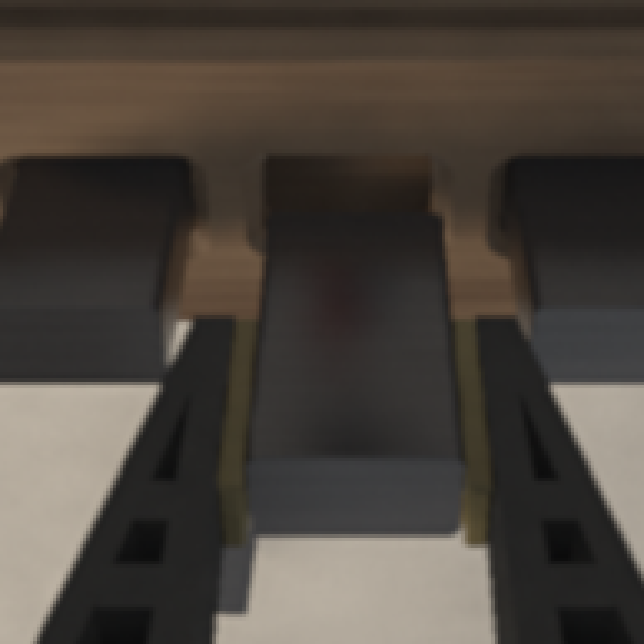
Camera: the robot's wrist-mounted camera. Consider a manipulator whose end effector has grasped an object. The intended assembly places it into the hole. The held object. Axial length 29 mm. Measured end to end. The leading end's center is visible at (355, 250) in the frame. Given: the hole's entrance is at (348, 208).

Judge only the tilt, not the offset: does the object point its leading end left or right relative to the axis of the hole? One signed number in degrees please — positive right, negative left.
0
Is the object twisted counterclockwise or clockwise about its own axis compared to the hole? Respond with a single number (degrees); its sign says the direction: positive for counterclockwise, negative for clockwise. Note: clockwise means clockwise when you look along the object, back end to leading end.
0
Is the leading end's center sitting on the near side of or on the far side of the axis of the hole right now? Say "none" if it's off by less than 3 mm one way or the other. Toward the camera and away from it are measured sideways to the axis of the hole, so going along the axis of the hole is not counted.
none
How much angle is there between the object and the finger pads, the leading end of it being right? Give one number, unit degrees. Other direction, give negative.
0
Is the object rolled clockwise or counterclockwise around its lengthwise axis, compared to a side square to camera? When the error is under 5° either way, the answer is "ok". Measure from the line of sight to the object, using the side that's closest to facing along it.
ok
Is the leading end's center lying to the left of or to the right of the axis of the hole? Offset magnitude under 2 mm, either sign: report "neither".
neither
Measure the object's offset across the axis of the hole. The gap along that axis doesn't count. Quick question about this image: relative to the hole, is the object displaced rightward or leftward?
It's displaced rightward.
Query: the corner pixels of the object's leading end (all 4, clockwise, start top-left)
(266, 211), (444, 211), (440, 287), (270, 287)
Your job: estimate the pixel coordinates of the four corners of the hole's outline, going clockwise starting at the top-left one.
(257, 166), (438, 166), (434, 247), (262, 247)
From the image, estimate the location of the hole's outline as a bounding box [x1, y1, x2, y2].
[257, 166, 438, 247]
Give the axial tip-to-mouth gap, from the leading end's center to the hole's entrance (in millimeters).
5.8 mm
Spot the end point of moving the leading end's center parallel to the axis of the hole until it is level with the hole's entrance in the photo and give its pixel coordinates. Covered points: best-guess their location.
(355, 210)
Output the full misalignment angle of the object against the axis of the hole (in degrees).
0°
